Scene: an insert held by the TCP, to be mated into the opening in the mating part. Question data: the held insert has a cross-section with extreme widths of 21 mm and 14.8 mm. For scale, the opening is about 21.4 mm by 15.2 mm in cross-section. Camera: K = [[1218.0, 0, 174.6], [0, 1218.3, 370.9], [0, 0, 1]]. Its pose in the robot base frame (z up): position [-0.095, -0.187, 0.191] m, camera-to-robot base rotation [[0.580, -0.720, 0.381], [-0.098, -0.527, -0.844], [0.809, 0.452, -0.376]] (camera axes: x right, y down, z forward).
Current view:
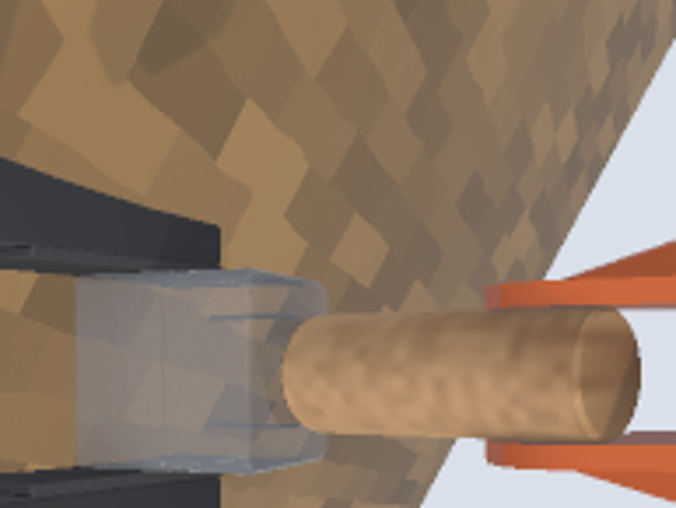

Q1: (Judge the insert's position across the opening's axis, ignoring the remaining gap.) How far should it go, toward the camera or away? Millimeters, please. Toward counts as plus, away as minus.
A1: -5.0 mm

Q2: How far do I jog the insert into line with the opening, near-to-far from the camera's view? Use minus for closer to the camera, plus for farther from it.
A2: +5.0 mm

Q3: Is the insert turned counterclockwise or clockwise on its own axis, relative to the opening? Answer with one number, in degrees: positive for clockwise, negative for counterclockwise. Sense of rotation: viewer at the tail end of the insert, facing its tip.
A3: -1.1

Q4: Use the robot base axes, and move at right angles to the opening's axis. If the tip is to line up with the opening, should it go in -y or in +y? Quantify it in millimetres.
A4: 3.9 mm -y
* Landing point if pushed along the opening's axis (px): (279, 373)

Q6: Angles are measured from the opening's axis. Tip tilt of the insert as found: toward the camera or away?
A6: As found, the tip is tilted 13.4° away from the camera.

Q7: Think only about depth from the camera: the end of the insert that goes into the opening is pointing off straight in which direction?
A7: Away from the camera

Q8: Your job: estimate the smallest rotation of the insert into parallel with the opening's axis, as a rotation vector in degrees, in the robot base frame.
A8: [10, 7, -6]

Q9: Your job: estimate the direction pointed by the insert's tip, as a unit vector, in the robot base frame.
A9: [-0.22, -0.44, -0.87]

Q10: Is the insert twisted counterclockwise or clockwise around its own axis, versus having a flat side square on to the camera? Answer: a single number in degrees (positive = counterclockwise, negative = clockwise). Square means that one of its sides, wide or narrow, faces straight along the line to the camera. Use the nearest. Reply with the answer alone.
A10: 1.2

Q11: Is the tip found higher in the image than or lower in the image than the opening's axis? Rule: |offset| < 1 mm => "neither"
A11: neither
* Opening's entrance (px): (292, 371)
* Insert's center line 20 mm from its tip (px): (474, 374)

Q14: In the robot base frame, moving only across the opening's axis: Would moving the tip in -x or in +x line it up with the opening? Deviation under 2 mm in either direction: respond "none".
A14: +x
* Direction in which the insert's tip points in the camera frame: [-0.79, 0.00, 0.61]
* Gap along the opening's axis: 5.9 mm
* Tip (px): (323, 373)
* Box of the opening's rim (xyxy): [264, 313, 317, 429]

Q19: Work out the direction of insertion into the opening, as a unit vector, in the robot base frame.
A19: [-0.37, -0.26, -0.89]
